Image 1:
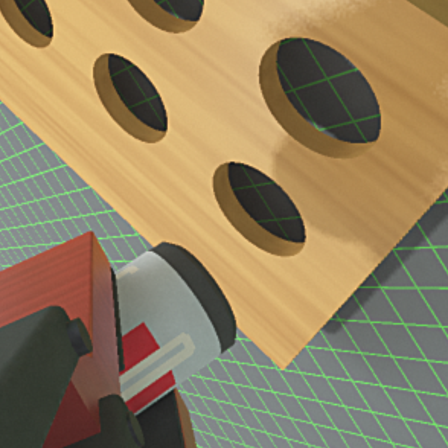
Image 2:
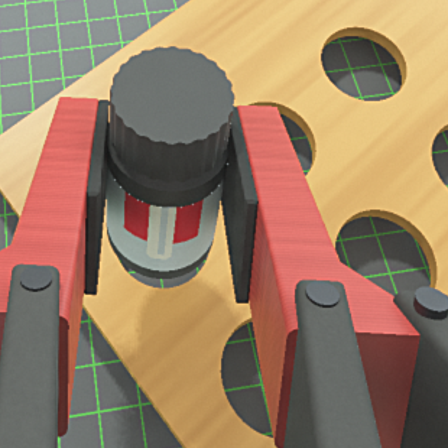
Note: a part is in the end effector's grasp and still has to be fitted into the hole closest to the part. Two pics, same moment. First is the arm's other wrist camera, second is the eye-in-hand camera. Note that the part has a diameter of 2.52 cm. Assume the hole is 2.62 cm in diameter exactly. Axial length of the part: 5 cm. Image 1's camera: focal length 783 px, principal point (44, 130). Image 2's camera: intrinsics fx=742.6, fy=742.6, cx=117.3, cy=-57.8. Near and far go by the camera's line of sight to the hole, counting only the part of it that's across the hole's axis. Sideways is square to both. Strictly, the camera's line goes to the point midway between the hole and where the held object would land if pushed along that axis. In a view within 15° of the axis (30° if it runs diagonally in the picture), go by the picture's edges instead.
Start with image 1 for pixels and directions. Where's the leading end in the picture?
(203, 288)
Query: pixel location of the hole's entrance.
(256, 209)
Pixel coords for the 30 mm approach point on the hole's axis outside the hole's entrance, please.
(167, 289)
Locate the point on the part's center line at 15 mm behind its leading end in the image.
(144, 328)
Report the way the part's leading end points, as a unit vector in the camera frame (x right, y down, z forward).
[0.84, -0.50, 0.21]
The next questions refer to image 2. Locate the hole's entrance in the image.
(161, 236)
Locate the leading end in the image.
(159, 230)
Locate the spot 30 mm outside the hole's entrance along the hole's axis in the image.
(166, 196)
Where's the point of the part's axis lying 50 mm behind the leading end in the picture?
(172, 92)
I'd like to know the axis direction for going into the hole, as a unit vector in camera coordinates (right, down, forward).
[0.01, 0.62, 0.78]
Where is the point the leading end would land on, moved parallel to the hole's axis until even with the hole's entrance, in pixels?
(156, 262)
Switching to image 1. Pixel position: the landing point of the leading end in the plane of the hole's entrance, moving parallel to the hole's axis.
(281, 217)
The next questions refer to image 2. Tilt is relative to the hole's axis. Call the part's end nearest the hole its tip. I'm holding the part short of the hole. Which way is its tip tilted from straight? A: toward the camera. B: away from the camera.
A
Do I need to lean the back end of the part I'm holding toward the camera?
Yes.
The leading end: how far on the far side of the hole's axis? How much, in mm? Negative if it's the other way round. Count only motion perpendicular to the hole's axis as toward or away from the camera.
-6.9
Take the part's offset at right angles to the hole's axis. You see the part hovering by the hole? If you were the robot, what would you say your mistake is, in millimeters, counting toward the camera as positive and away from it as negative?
+6.9 mm
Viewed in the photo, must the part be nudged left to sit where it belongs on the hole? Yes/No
No
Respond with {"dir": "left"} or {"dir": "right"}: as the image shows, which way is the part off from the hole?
{"dir": "left"}
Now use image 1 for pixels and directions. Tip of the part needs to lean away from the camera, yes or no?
Yes
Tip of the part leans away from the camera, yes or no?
No
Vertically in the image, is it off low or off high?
Low
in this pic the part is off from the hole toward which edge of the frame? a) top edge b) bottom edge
b
